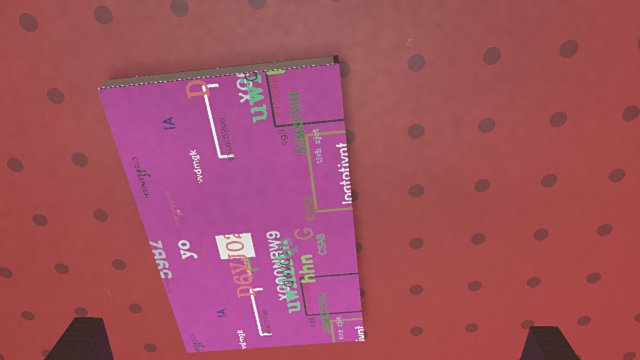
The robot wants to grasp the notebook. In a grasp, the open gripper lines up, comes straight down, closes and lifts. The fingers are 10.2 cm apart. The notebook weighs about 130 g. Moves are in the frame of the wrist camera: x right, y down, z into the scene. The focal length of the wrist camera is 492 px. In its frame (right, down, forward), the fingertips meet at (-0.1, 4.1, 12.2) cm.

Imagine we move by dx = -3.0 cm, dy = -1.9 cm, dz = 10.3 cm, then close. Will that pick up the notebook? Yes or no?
Yes

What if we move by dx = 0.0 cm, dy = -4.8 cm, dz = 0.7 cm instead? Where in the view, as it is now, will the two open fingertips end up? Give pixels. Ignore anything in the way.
(120, 148) and (511, 156)

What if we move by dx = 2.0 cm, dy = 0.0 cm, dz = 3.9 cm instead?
(221, 303) and (534, 309)

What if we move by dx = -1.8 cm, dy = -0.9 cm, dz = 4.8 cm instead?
(117, 271) and (413, 277)

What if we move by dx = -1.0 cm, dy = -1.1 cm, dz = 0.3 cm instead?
(76, 295) and (479, 303)

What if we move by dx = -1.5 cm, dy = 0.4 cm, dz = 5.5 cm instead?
(132, 301) and (416, 307)

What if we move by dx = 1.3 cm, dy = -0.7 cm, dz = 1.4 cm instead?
(178, 301) and (547, 308)
